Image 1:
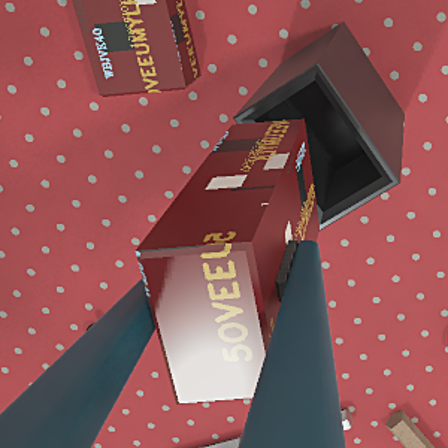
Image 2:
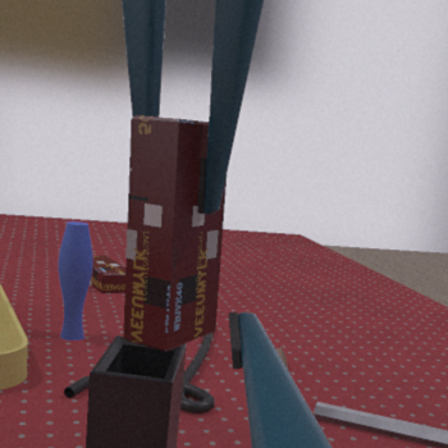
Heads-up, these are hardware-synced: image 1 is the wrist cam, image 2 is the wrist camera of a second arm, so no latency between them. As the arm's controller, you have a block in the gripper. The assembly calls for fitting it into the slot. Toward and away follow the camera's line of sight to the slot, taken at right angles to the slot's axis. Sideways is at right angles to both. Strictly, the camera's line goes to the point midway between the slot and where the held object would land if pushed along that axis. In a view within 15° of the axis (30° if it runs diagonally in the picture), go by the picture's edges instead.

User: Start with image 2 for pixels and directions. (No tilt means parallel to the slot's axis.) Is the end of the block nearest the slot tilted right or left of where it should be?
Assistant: right

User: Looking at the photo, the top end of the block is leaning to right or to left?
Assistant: left

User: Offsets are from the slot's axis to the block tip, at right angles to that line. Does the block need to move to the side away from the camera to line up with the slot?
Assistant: Yes

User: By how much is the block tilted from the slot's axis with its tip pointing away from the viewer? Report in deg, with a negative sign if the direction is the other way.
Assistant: -1

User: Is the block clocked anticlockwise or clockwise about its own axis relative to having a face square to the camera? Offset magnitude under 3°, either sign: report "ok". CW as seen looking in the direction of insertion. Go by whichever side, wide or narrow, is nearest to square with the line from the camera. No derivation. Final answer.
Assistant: clockwise

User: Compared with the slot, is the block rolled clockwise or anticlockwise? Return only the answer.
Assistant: clockwise

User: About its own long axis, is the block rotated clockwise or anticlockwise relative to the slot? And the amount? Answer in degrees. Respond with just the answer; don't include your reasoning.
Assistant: 28° clockwise
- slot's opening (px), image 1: (318, 151)
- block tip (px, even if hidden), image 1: (277, 176)
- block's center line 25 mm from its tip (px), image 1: (259, 218)
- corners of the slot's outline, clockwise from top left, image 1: (251, 122), (313, 82), (382, 179), (322, 215)
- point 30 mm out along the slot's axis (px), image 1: (299, 198)
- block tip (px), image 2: (171, 336)
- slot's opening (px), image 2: (142, 356)
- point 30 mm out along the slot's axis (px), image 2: (149, 267)
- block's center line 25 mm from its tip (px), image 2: (175, 260)
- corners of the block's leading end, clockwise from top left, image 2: (127, 340), (175, 323), (211, 333), (165, 351)
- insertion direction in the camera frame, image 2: [-0.11, 0.96, 0.27]
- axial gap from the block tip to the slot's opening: 8.6 mm
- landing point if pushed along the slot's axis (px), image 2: (168, 361)
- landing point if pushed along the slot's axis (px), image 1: (284, 164)

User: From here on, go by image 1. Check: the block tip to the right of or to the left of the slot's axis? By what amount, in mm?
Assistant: 6.2 mm left

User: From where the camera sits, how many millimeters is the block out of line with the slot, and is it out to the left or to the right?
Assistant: 6.2 mm, to the left
